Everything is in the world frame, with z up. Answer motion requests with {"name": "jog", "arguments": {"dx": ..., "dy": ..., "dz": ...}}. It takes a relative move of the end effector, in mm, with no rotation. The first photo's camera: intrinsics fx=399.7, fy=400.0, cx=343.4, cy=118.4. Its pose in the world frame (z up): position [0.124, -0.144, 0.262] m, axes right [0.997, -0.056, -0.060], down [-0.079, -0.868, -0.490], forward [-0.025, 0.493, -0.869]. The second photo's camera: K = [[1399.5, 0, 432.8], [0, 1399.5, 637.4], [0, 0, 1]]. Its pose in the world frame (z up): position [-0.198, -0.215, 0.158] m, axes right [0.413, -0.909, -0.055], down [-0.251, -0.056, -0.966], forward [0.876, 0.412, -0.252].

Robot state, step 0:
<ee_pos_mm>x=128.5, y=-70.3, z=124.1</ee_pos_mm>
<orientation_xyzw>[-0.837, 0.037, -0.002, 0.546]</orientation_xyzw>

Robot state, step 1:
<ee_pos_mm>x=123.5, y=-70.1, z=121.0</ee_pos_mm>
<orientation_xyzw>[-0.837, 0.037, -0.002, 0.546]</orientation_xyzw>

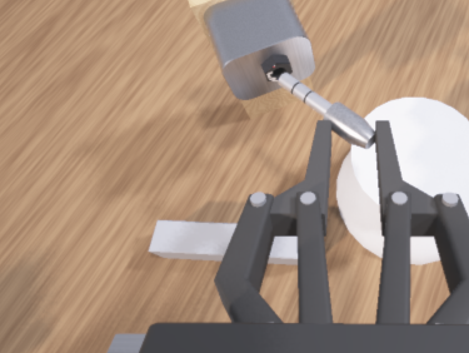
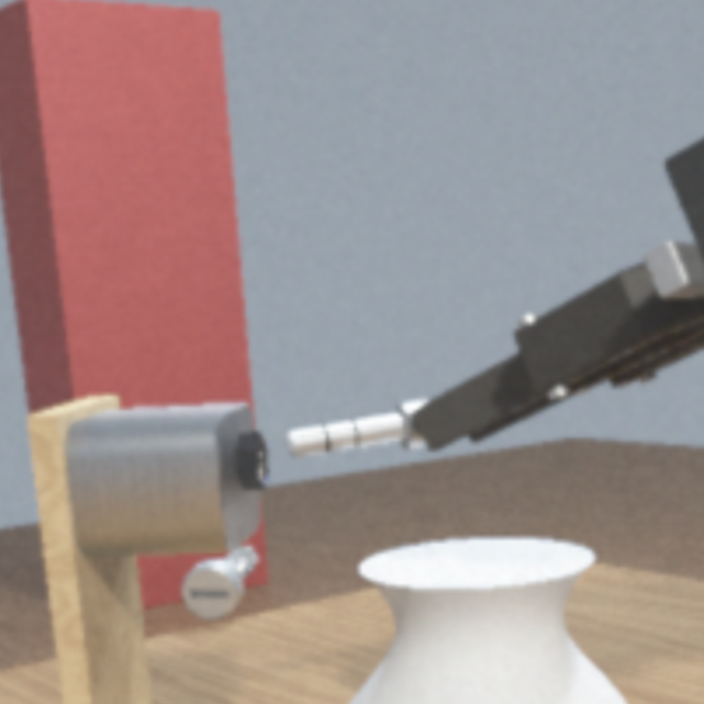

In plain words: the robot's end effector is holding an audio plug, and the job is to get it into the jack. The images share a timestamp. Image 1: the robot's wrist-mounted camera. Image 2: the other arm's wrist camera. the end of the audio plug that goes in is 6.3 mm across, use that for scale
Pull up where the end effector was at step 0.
x=128.5, y=-70.3, z=124.1
